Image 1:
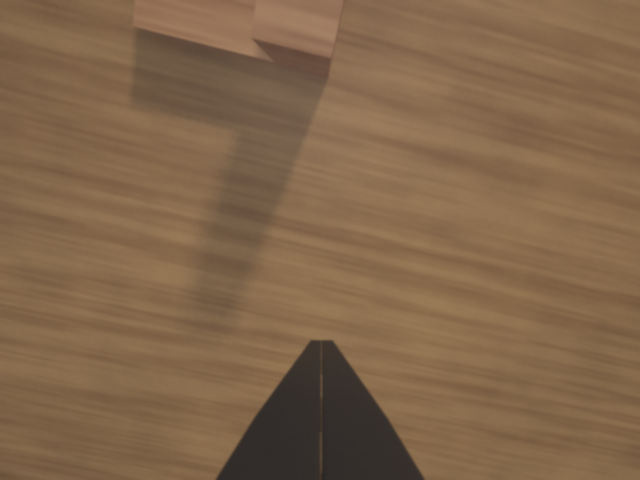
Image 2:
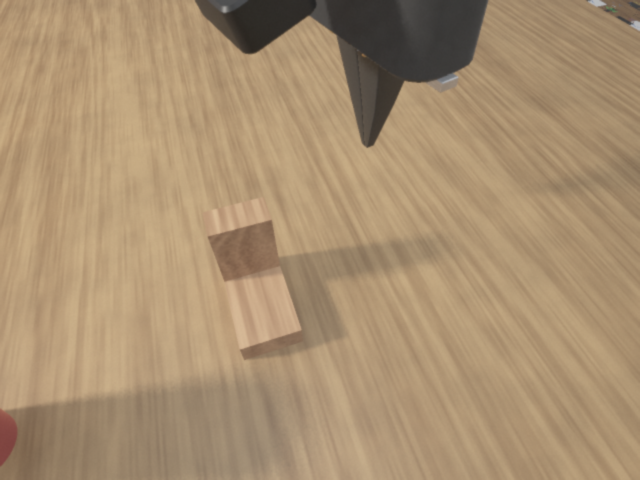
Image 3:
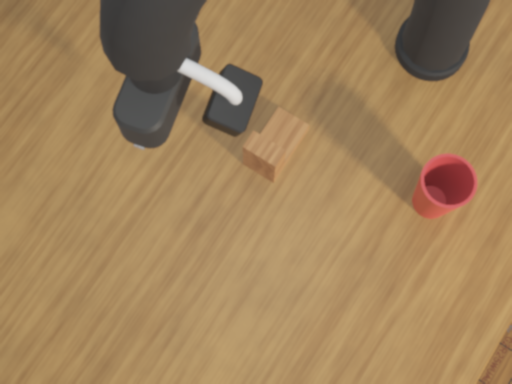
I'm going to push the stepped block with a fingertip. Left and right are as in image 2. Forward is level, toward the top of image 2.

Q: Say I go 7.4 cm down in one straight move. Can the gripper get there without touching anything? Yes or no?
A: Yes
